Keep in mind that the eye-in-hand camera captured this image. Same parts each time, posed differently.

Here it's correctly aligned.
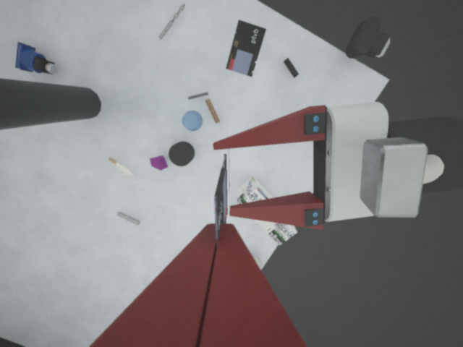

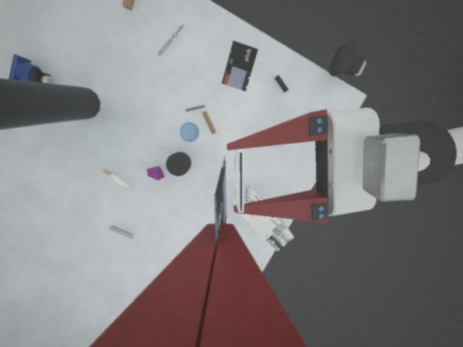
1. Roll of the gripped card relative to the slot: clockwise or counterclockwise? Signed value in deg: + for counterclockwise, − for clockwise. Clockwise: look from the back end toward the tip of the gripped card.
0.0
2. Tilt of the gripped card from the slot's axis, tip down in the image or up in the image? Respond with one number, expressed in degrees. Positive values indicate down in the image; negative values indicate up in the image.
-4.6
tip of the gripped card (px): (225, 187)

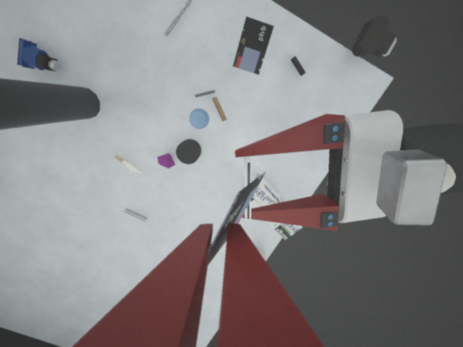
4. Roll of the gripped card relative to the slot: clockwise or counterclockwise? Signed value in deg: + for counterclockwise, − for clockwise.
-25.7
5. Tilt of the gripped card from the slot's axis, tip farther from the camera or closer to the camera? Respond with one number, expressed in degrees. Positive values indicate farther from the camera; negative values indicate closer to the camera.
15.4
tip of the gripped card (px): (250, 200)

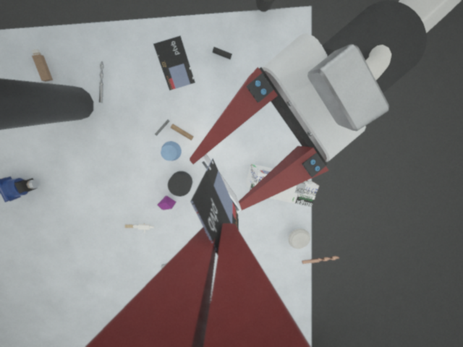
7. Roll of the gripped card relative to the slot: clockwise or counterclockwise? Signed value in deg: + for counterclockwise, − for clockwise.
-11.1
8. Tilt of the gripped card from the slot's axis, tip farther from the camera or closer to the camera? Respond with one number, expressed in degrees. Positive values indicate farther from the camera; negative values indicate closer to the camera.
-0.6
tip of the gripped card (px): (225, 187)

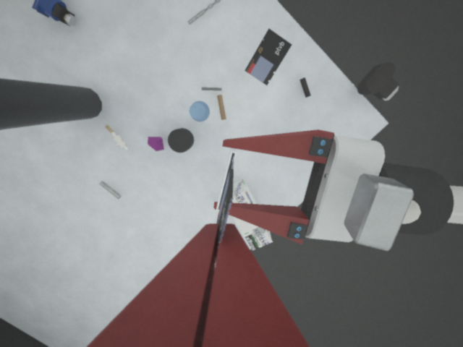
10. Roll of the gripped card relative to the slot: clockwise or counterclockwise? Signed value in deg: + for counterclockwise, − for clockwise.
0.0
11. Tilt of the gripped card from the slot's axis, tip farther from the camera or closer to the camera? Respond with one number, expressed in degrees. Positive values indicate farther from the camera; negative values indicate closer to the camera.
0.0
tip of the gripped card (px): (225, 187)

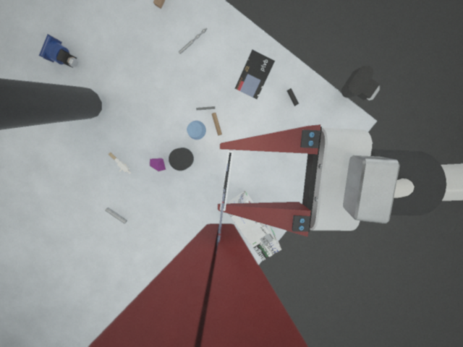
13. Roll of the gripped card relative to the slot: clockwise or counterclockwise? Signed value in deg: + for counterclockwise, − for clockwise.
1.6
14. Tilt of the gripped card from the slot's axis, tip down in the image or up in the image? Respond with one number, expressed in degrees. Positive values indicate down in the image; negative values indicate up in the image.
0.0
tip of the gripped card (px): (224, 195)

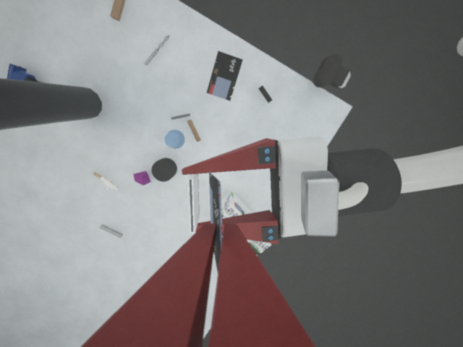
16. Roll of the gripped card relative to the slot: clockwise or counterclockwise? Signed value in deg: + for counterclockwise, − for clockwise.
1.2
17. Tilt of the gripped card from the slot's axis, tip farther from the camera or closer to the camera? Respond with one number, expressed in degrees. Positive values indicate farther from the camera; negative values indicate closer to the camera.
11.7
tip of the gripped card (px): (210, 203)

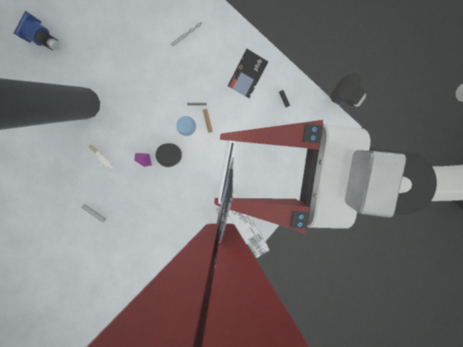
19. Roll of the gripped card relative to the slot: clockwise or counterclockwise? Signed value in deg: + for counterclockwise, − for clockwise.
-2.7
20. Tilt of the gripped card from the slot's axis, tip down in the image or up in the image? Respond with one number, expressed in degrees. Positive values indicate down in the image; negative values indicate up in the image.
-7.0
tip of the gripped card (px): (225, 187)
